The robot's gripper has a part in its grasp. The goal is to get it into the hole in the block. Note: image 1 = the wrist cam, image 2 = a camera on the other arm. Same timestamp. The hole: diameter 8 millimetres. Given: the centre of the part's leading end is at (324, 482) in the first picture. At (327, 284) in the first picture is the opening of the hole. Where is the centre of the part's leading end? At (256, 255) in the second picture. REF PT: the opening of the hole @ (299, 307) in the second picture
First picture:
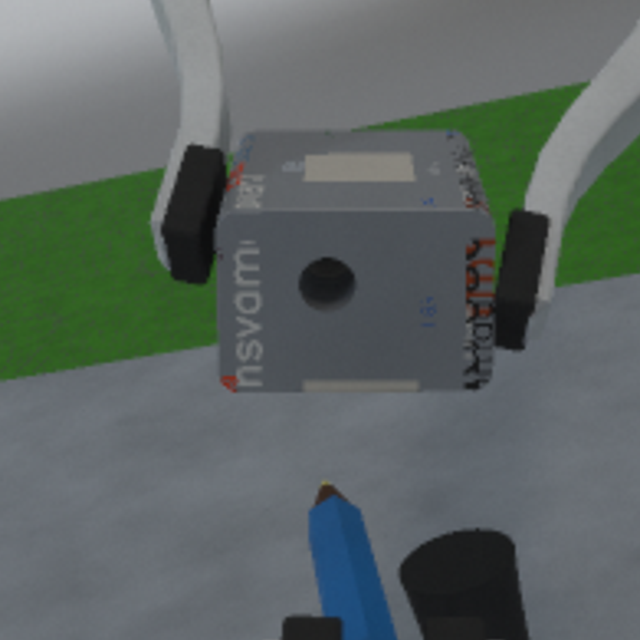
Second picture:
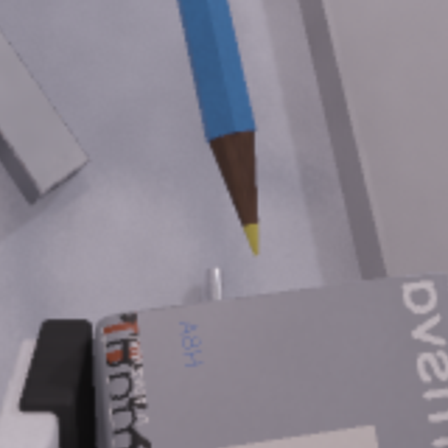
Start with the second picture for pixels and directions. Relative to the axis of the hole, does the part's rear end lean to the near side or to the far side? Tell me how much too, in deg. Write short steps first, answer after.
Leading end at (256, 255)
30 mm back along its center line: (210, 36)
If it were straight, that would be at (224, 43)
The difference has a component of 11.2 px to the near side
At about 2.52 px/mm, that's 11.2 / 2.52 = 4.4 mm
Its rear end leans asin(4.4 / 30) = 8° that way, so its leading end points to the far side
=> Near side, 8°

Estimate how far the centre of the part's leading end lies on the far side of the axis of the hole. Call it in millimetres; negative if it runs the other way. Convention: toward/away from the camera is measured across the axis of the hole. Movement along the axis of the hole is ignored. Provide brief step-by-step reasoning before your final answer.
The second picture: leading end at (256, 255), hole at (299, 307)
The first picture: leading end at (324, 482), hole at (327, 284)
Let g be the gap along the axis, d the offset away from the second picture's camera, and s the offset to the right in the second picture
s ≈ -4.1 mm
In the second picture it looks 7.3 mm out along the axis: 0.99 g - 0.17 d = 7.3
In the first picture it looks 26.3 mm out along the axis: 0.34 g + 0.93 d - 0.15 s = 26.3
Solving: g = 11.4 mm, d = 23.5 mm
=> 23.5

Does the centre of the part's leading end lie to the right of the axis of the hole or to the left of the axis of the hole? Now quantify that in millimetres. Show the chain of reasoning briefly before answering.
Leading end at (256, 255), hole at (299, 307)
Gap along the axis ≈ 11.4 mm
Pushed straight in, it lands at (270, 345)
Its miss has a component of 34.1 px left
Scale that way ≈ 8.28 px/mm
Offset = 34.1 / 8.28 = 4.1 mm
=> Left, 4.1 mm

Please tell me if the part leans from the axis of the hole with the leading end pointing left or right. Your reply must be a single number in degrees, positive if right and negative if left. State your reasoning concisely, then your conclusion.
Leading end at (256, 255)
30 mm back along its center line: (210, 36)
If it were straight, that would be at (224, 43)
The difference has a component of 13.0 px left
At about 7.08 px/mm, that's 13.0 / 7.08 = 1.8 mm
Its rear end leans asin(1.8 / 30) = 3° that way, so its leading end points right
=> 3
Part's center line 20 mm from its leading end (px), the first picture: (337, 536)
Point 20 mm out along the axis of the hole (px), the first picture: (326, 338)
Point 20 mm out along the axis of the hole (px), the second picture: (271, 136)
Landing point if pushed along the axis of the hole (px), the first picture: (325, 445)
